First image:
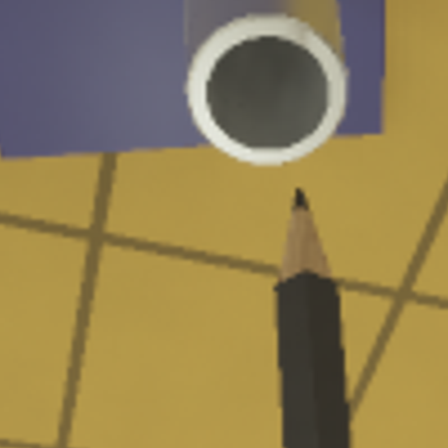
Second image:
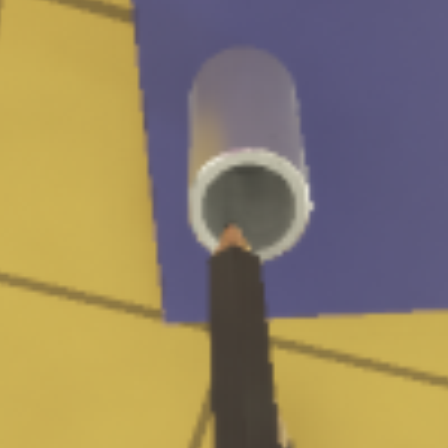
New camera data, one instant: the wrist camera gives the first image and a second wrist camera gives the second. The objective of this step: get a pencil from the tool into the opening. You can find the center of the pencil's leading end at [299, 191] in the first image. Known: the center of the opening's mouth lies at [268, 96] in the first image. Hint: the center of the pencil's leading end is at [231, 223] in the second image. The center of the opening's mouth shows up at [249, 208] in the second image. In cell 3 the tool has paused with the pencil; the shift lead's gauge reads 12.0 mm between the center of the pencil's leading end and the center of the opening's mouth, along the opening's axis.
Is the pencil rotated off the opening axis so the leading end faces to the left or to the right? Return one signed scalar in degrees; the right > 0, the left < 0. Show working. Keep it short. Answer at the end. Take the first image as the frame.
Leading end at [299, 191]
30 mm back along its center line: [314, 397]
If it were straight, that would be at [319, 385]
The difference has a component of 6.2 px to the left
At about 9.33 px/mm, that's 6.2 / 9.33 = 0.7 mm
Its tail end leans asin(0.7 / 30) = 1° that way, so its leading end points to the right
=> 1

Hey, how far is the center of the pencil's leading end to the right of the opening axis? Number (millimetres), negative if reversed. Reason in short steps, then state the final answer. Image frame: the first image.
Leading end at [299, 191], opening at [268, 96]
Gap along the axis ≈ 12.0 mm
Pushed straight in, it lands at [292, 122]
Its miss has a component of 21.8 px to the right
Scale that way ≈ 8.33 px/mm
Offset = 21.8 / 8.33 = 2.6 mm
=> 2.6

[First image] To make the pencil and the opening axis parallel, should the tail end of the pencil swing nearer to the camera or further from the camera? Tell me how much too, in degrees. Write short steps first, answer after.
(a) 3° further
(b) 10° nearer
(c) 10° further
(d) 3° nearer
If it were straight, the pencil would be seen about 39° from end-on
It's seen about 42° from end-on
Its tail end leans 42 - 39 = 3° further from the camera, so its leading end points nearer to the camera
=> d

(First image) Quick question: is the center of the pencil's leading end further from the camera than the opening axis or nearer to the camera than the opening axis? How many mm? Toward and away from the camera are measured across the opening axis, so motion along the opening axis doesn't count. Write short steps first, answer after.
The first image: leading end at [299, 191], opening at [268, 96]
The second image: leading end at [231, 223], opening at [249, 208]
Let g be the gap along the axis, d the offset away from the first image's camera, and s the offset to the right in the first image
s ≈ 2.6 mm
In the first image it looks 10.0 mm out along the axis: 0.58 g + 0.81 d - 0.01 s = 10.0
In the second image it looks 1.9 mm out along the axis: 0.44 g - 0.9 d + 0.02 s = 1.9
Solving: g = 12.0 mm, d = 3.8 mm
=> Further, 3.8 mm
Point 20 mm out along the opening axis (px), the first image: [278, 213]
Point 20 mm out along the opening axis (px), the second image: [252, 272]
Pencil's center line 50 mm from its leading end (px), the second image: [243, 402]
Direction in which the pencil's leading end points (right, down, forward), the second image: [-0.05, -0.58, 0.81]
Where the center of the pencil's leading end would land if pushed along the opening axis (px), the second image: [230, 187]
